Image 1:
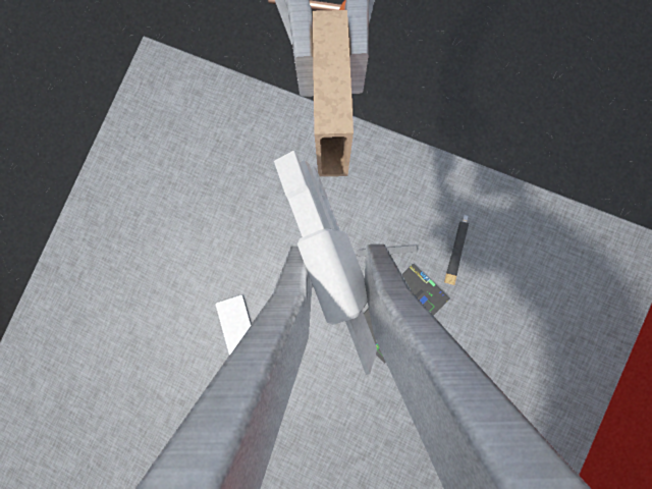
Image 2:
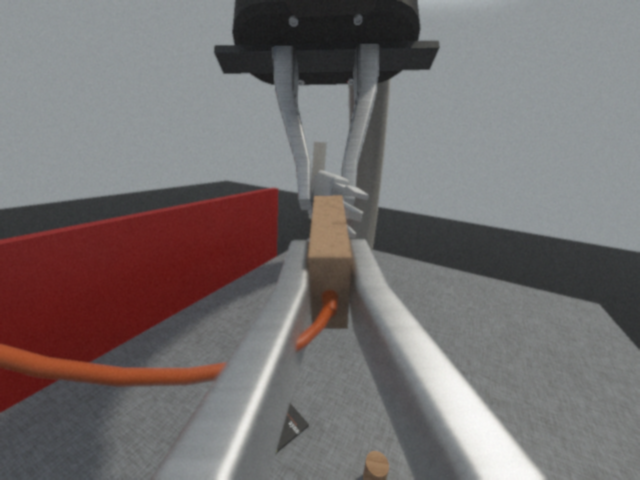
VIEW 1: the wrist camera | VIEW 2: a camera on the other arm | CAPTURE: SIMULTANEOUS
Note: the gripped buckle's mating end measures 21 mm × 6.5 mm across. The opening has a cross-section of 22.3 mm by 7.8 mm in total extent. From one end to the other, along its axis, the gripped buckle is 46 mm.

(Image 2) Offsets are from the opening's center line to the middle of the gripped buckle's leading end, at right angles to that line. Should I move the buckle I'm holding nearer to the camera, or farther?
I should move it farther.
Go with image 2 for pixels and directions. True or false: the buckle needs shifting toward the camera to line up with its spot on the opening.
False
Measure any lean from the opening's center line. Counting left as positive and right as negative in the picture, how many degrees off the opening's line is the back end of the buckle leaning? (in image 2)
20°
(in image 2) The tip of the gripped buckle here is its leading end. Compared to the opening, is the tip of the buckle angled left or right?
Right.
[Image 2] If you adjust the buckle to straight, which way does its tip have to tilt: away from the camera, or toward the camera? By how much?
Away from the camera, 5 degrees
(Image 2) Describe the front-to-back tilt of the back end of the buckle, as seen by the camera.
Leaning away from the camera
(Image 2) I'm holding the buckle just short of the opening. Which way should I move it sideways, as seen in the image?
Left.
